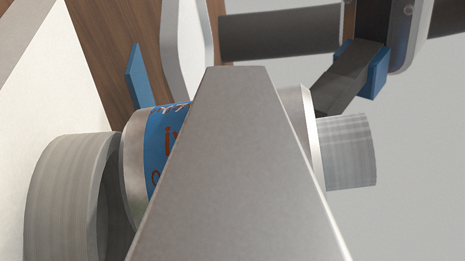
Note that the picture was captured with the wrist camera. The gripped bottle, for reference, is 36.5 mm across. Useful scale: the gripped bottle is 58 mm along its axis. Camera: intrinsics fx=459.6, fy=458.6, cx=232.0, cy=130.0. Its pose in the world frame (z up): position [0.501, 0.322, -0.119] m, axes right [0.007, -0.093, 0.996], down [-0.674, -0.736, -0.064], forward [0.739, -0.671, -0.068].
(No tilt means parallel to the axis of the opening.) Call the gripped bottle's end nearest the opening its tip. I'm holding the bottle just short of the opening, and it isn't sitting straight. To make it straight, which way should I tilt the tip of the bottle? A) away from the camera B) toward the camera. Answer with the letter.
B

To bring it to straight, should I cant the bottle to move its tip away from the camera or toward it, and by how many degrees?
Tip toward the camera, 6°

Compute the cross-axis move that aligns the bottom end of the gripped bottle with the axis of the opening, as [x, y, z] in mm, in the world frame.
[-11.2, -3.9, 0.0]

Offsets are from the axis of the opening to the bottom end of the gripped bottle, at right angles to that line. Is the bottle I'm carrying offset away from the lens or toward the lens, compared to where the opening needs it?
It's offset away from the lens.

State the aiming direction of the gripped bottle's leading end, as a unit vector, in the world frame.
[0.01, -0.12, -0.99]

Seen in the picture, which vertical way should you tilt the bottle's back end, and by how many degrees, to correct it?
Down, 4°

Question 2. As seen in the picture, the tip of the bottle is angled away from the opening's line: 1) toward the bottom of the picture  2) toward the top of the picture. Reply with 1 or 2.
1

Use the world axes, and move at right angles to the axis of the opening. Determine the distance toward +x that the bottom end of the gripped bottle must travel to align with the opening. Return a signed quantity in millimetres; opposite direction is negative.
-11.2
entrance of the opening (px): (124, 223)
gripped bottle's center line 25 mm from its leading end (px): (237, 166)
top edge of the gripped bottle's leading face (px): (139, 118)
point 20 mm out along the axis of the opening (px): (202, 219)
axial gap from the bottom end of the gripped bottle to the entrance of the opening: 4.5 mm
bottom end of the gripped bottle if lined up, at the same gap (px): (141, 222)
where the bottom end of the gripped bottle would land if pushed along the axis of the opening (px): (128, 179)
